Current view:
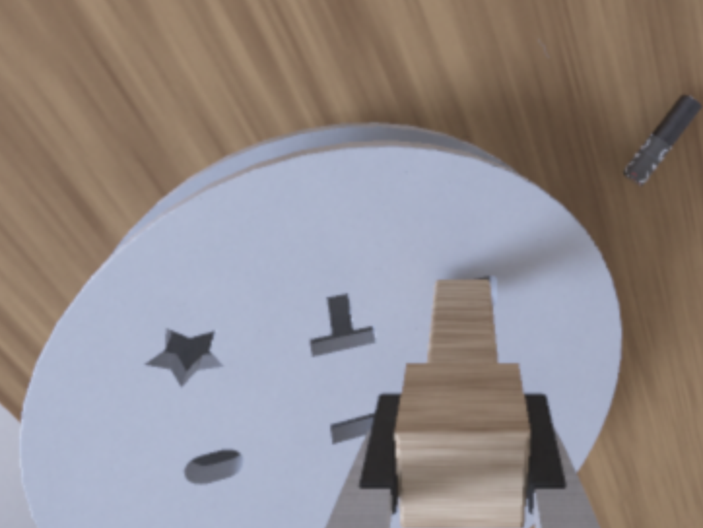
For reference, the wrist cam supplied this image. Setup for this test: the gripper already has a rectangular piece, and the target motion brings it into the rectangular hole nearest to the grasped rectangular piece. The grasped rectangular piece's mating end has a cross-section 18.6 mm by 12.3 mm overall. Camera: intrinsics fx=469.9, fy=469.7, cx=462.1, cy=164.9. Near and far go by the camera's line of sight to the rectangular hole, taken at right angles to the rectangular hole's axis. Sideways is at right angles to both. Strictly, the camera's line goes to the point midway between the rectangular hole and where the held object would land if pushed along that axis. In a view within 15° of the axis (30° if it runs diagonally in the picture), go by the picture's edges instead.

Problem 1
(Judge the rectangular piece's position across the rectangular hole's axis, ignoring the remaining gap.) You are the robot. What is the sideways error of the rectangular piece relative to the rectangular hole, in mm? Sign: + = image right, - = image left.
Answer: -2.6 mm
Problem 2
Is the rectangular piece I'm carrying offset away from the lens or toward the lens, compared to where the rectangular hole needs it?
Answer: It's offset toward the lens.
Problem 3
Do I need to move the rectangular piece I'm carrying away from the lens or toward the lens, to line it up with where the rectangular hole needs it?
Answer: I need to move it away from the lens.
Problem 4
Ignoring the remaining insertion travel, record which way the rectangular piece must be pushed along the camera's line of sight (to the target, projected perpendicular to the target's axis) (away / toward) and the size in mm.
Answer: Away, 6.3 mm
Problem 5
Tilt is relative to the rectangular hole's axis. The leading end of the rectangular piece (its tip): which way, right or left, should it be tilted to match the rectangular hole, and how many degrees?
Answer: Left, 17°
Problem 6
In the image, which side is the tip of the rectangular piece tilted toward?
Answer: Right
